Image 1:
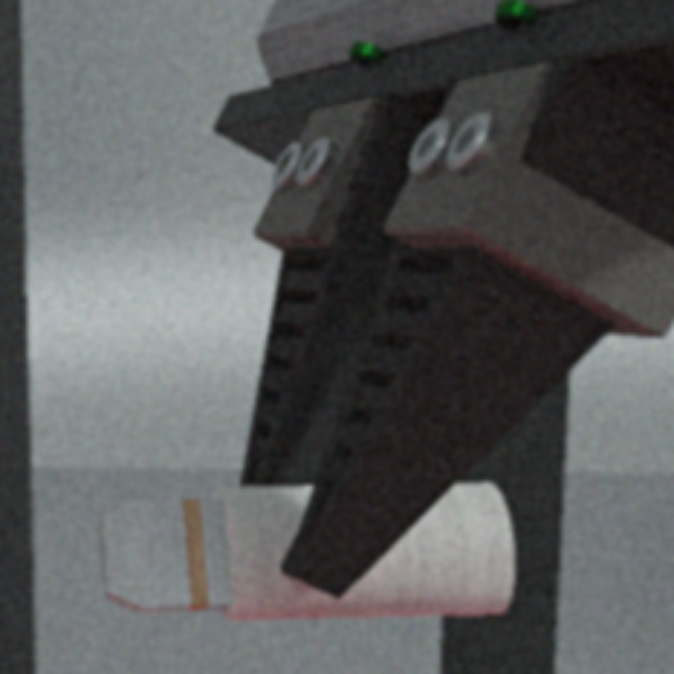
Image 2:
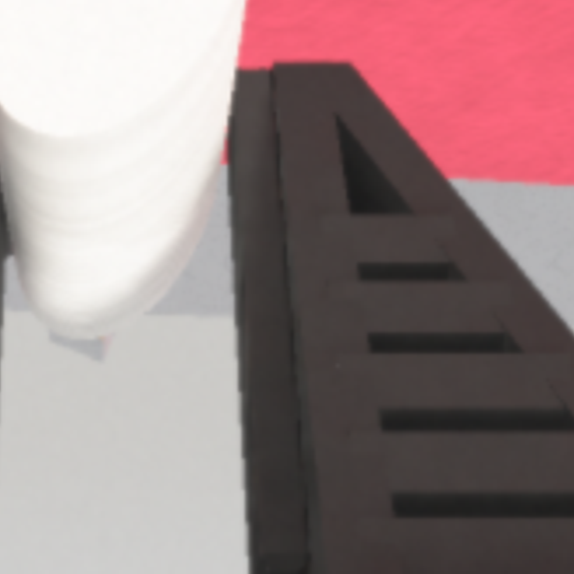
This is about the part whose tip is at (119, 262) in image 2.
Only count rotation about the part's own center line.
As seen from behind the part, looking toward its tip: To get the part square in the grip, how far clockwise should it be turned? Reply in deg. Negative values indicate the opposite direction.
-21.7
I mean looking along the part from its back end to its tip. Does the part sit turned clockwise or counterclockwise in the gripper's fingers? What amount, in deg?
clockwise, 21.7 degrees
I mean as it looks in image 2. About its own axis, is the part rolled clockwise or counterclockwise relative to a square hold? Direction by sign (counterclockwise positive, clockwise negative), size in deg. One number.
-21.7
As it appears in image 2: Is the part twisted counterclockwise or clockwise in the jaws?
clockwise
